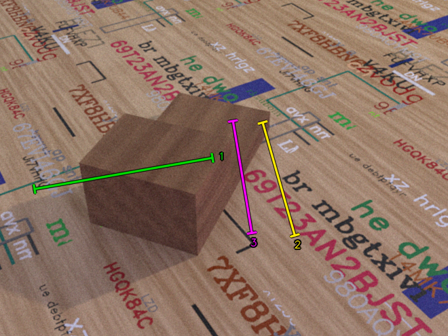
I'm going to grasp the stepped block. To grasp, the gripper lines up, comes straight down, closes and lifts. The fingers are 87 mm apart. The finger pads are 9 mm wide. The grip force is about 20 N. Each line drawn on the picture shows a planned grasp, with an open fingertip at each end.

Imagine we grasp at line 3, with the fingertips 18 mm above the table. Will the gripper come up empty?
Yes
